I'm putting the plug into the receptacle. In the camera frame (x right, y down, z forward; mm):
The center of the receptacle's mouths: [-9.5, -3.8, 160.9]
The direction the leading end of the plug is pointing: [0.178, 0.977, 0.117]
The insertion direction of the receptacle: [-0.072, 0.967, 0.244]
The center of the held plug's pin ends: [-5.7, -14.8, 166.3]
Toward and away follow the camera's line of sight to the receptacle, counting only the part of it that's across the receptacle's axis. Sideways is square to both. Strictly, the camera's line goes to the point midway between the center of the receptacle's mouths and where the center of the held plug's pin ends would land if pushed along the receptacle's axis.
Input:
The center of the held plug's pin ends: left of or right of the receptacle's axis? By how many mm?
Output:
Right, 3.3 mm
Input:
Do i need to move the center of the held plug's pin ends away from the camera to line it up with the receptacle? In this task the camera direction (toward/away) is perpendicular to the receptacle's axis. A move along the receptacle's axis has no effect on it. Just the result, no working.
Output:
No
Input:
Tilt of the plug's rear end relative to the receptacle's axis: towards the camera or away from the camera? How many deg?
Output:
Away, 8°
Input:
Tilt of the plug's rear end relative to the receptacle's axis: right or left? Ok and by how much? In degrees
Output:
Left, 14°
